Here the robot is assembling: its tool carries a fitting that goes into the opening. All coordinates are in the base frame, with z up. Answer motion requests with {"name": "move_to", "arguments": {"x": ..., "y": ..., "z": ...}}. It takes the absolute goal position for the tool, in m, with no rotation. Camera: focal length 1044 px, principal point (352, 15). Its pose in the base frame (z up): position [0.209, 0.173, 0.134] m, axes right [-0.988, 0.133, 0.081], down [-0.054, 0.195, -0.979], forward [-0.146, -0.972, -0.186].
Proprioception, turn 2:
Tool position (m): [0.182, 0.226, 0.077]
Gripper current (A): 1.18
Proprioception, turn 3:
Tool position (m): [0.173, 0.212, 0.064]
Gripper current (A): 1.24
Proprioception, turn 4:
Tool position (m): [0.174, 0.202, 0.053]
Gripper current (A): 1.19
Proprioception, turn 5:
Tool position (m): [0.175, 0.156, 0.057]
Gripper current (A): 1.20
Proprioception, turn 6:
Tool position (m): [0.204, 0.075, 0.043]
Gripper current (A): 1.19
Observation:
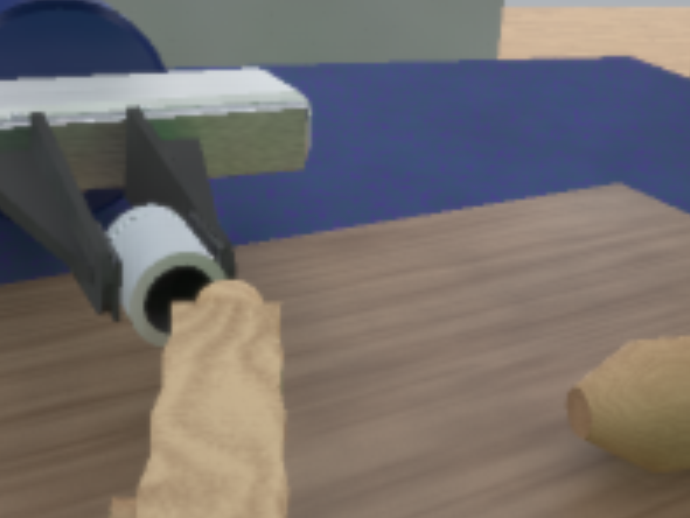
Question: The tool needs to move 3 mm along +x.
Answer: {"name": "move_to", "arguments": {"x": 0.207, "y": 0.075, "z": 0.043}}

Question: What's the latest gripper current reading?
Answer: 1.19 A

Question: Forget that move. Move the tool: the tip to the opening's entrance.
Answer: {"name": "move_to", "arguments": {"x": 0.213, "y": 0.071, "z": 0.043}}
